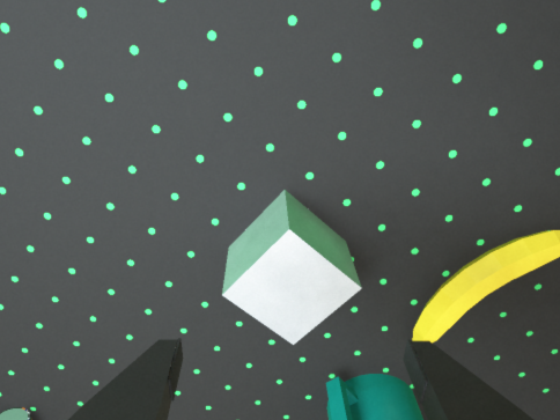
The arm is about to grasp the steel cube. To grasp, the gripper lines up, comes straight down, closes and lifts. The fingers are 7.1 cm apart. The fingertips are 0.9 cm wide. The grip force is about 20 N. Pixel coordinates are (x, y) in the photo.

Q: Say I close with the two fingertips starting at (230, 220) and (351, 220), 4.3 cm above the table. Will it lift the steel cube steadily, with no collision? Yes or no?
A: No
